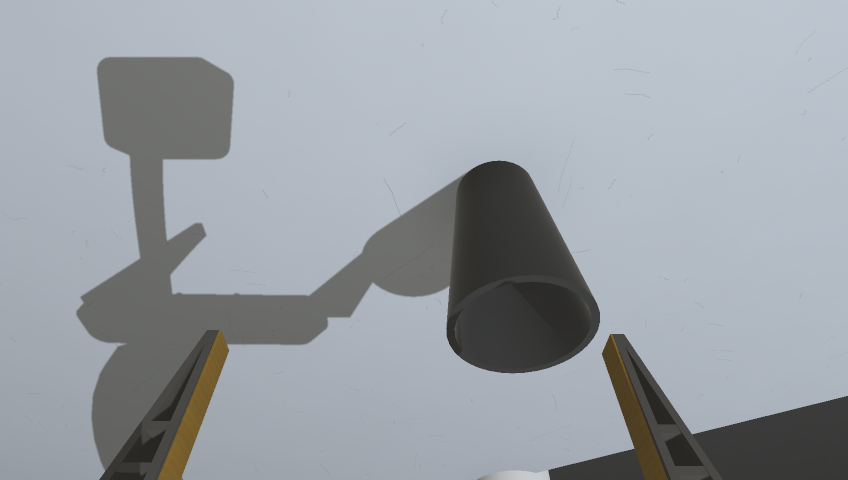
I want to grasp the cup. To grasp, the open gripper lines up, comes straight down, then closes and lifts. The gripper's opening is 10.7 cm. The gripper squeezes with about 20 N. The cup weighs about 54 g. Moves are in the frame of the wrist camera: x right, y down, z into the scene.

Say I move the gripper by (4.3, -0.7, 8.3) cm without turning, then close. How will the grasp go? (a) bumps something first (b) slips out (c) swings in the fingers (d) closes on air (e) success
e

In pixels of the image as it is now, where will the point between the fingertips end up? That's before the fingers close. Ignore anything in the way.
(512, 288)

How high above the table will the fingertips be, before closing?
7.3 cm

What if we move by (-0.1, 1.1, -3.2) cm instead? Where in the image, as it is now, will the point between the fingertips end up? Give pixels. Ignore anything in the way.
(411, 424)

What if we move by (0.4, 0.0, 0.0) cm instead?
(429, 342)

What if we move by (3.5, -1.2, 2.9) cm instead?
(519, 289)

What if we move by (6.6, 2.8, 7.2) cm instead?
(570, 371)
